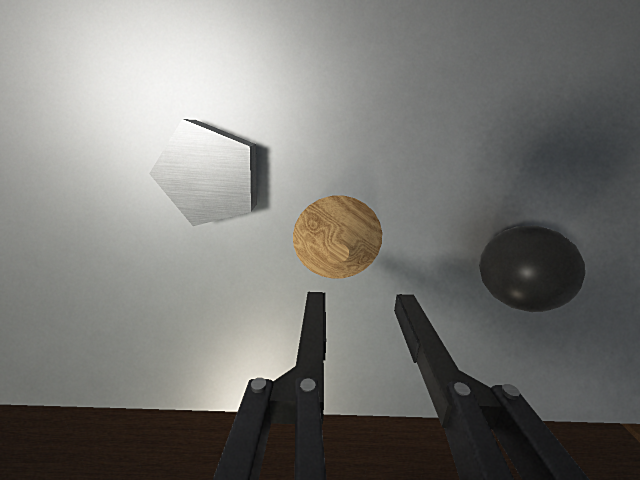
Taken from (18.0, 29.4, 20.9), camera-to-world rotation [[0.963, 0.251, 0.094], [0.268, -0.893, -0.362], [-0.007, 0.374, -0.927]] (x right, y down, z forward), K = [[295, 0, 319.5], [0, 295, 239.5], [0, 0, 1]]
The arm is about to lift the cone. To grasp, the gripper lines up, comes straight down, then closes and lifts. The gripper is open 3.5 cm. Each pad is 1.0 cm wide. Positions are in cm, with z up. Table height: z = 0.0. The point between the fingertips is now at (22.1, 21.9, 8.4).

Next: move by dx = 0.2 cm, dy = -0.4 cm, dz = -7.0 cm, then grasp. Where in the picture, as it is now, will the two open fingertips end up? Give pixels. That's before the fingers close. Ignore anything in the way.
(325, 250) and (373, 251)

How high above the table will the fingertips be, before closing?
1.4 cm

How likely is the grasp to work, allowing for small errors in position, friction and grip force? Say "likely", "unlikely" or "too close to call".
unlikely

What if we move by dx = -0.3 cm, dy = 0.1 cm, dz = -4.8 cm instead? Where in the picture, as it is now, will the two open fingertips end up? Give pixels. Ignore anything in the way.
(319, 256) and (373, 257)

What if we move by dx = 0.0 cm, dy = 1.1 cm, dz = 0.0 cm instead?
(331, 282) and (403, 284)
